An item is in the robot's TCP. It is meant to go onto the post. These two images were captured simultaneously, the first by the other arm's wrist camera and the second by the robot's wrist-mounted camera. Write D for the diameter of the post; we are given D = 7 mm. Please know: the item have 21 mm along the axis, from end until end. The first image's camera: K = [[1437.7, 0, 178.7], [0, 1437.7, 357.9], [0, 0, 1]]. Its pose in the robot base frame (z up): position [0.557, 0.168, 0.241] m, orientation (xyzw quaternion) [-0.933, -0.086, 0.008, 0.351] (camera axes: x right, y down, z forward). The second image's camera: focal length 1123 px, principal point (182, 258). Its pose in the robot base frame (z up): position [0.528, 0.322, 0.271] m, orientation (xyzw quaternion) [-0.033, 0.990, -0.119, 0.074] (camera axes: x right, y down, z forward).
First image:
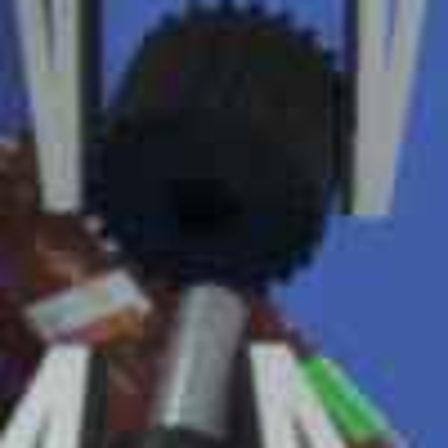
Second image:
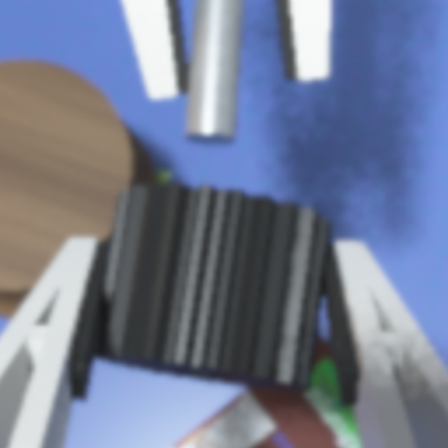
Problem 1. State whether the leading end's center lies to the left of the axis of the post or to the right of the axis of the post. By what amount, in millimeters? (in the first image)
Left, 3.7 mm
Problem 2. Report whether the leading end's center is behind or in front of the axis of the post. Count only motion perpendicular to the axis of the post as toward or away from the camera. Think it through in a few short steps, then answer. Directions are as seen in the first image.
The first image: leading end at (200, 207), post at (211, 311)
The second image: leading end at (224, 212), post at (210, 139)
Let g be the gap along the axis, d the offset away from the first image's camera, and s the offset to the right in the first image
s ≈ -3.7 mm
In the first image it looks 10.6 mm out along the axis: 0.67 g - 0.74 d - 0.01 s = 10.6
In the second image it looks 9.1 mm out along the axis: 0.97 g + 0.24 d + 0.06 s = 9.1
Solving: g = 10.7 mm, d = -4.6 mm
=> In front
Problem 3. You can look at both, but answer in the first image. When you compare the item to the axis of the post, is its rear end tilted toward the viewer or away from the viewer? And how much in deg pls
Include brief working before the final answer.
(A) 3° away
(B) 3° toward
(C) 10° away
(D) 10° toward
Leading end at (200, 207)
20 mm back along its center line: (239, 102)
If it were straight, that would be at (226, 106)
The difference has a component of 6.8 px toward the viewer
At about 7.16 px/mm, that's 6.8 / 7.16 = 0.9 mm
Its rear end leans asin(0.9 / 20) = 3° that way, so its leading end points away from the viewer
=> B
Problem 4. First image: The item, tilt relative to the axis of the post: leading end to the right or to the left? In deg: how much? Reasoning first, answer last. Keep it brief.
Leading end at (200, 207)
20 mm back along its center line: (239, 102)
If it were straight, that would be at (226, 106)
The difference has a component of 12.2 px to the right
At about 8.48 px/mm, that's 12.2 / 8.48 = 1.4 mm
Its rear end leans asin(1.4 / 20) = 4° that way, so its leading end points to the left
=> Left, 4°
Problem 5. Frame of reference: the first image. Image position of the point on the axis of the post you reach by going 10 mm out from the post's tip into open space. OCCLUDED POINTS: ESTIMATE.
(224, 251)
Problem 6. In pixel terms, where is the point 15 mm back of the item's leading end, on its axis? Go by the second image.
(207, 328)
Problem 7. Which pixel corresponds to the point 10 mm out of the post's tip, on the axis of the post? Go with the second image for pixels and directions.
(205, 212)
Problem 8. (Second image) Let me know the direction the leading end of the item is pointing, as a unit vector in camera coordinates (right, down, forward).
[0.15, -0.97, 0.17]
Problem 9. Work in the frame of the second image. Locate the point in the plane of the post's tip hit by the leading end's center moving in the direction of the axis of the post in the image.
(230, 130)
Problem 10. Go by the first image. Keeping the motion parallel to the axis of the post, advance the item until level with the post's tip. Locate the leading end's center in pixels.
(184, 270)
